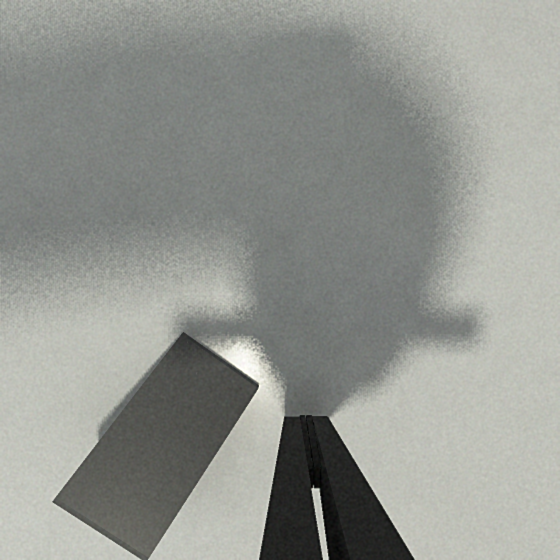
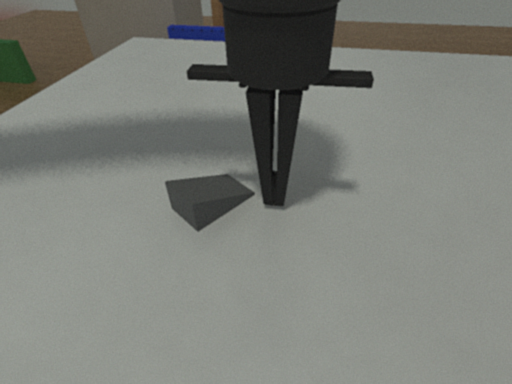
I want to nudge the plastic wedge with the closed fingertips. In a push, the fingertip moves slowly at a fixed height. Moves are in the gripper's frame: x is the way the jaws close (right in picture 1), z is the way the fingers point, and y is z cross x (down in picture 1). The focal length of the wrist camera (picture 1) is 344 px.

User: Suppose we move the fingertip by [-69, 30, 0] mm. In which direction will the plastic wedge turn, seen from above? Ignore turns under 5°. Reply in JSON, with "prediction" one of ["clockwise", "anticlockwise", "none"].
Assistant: {"prediction": "clockwise"}
